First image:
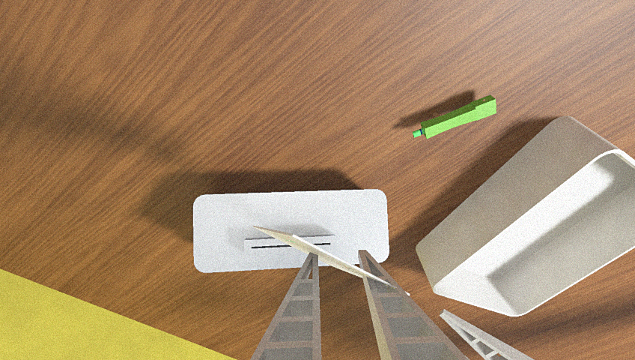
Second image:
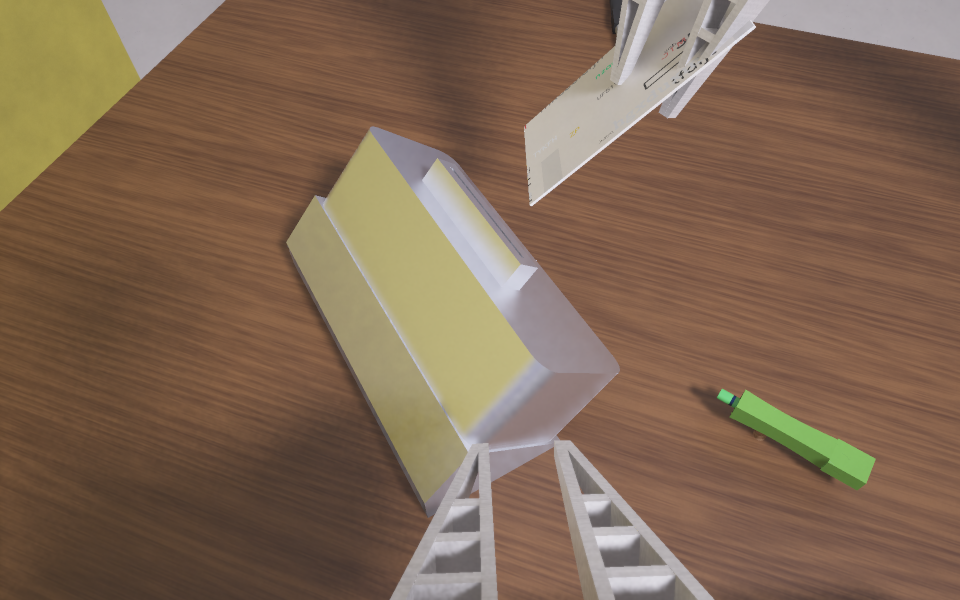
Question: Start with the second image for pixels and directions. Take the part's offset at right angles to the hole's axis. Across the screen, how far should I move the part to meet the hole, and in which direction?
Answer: 2 mm to the left
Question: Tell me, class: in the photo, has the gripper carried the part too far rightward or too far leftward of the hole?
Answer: It has carried it too far rightward.
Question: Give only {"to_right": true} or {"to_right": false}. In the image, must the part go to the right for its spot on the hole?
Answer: {"to_right": false}
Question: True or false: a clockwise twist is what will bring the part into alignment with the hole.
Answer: False
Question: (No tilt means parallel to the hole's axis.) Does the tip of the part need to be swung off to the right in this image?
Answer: Yes.
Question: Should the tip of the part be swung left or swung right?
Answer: It should be swung right.
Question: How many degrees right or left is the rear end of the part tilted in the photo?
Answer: 11.8° right.
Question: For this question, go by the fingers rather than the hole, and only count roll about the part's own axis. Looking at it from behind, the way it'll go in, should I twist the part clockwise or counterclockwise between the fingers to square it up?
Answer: counterclockwise
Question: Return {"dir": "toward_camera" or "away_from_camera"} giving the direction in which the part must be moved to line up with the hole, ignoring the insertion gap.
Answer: {"dir": "toward_camera"}
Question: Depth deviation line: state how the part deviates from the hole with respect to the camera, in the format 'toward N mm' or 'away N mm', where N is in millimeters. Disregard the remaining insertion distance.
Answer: away 3 mm
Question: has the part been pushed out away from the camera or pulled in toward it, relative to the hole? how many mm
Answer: pushed out away from the camera, 3 mm
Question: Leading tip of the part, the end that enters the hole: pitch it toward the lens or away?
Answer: Toward the lens
